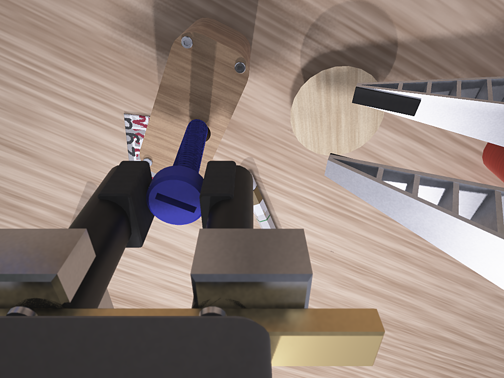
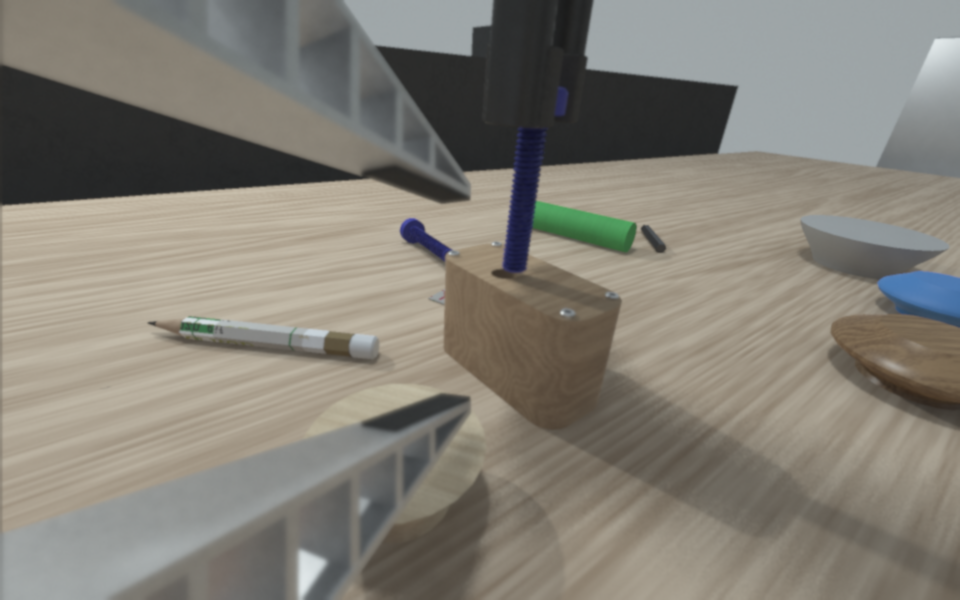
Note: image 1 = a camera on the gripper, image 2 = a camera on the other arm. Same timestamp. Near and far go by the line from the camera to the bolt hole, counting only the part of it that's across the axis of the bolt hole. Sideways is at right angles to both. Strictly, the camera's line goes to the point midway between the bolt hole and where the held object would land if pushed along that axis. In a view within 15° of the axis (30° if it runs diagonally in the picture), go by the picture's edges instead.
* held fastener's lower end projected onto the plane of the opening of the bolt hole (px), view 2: x=513, y=275
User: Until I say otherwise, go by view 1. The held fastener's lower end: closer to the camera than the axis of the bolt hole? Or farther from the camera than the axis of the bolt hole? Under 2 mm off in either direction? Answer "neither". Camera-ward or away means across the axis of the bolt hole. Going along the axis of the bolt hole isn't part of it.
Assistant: closer
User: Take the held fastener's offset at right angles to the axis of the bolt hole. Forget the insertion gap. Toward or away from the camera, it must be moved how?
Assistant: Away from the camera
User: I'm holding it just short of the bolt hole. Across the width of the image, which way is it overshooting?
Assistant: To the left.
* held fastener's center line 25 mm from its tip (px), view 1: x=191, y=150
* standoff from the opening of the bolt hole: 3.4 mm
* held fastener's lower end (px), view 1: x=197, y=128
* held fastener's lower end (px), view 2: x=514, y=267
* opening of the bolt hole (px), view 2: x=504, y=273
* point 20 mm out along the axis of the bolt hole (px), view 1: x=193, y=152
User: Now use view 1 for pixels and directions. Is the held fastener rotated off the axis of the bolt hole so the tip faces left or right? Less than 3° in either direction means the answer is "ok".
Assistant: ok
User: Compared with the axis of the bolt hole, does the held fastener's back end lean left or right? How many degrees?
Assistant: 1° right
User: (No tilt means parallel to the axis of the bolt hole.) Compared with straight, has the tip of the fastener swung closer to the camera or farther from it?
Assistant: farther
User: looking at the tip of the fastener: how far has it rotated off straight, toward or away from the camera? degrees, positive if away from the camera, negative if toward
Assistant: +3°
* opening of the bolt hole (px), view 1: x=199, y=133
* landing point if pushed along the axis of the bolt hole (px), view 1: x=198, y=125
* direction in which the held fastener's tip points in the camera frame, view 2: [-0.07, 0.86, 0.50]
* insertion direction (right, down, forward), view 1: [0.01, -0.56, 0.83]
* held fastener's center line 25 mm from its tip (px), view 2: x=522, y=205
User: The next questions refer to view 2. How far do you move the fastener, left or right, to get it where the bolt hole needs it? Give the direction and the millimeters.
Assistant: 3.7 mm left
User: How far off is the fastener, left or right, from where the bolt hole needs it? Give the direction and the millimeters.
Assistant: 3.7 mm right
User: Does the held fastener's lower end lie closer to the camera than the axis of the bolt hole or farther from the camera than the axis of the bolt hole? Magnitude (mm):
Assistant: 1.1 mm closer
